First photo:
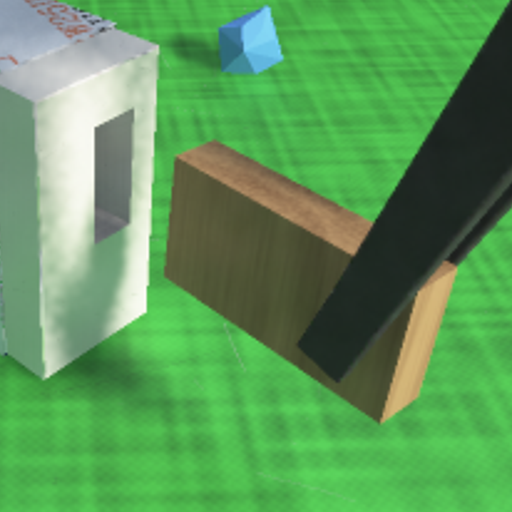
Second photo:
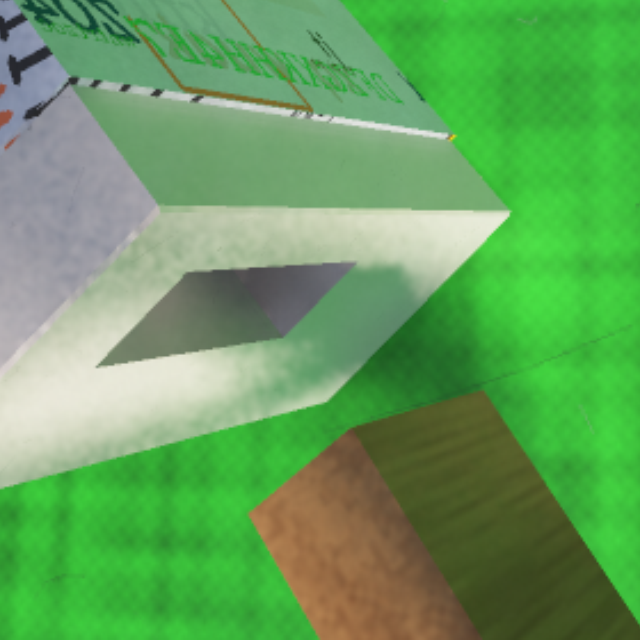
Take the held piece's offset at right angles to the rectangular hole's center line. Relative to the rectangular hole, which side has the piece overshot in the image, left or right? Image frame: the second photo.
Right
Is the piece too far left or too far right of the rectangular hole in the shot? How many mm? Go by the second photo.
Right, 2.9 mm
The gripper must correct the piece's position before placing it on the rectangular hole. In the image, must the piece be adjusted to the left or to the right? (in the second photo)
To the left
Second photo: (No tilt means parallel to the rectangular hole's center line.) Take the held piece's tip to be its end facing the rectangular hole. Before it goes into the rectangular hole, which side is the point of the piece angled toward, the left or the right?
It's angled toward the right.
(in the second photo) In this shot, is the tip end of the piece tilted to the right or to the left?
It's tilted to the right.
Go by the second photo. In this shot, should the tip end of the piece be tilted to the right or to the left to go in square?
It should be tilted to the left.
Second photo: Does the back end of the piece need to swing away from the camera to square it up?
No
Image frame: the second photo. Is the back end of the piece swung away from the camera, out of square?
Yes
